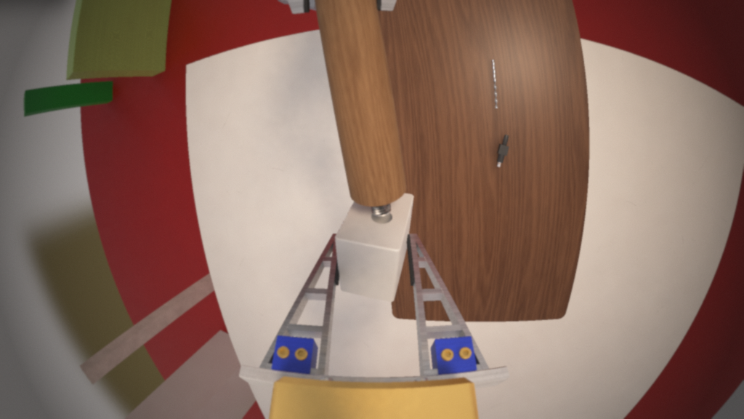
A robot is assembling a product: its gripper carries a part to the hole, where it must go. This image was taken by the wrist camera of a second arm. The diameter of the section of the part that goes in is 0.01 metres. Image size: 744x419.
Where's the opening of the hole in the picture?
(381, 216)
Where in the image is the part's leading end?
(381, 211)
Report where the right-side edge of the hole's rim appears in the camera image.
(392, 217)
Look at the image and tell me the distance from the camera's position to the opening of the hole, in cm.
14.2 cm
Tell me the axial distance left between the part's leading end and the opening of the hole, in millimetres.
2.2 mm
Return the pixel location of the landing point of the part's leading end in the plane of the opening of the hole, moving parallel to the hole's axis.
(381, 214)
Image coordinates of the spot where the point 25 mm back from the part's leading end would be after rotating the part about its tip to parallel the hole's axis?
(383, 167)
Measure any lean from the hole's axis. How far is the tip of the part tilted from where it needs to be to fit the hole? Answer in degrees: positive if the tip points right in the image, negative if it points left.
+10°
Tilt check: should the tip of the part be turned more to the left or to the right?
left
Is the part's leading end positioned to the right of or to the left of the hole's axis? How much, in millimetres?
left, 0.3 mm
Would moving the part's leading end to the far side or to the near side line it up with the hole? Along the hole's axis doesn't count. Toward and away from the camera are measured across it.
near side
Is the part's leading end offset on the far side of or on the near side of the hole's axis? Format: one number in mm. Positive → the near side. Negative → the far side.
-1.8
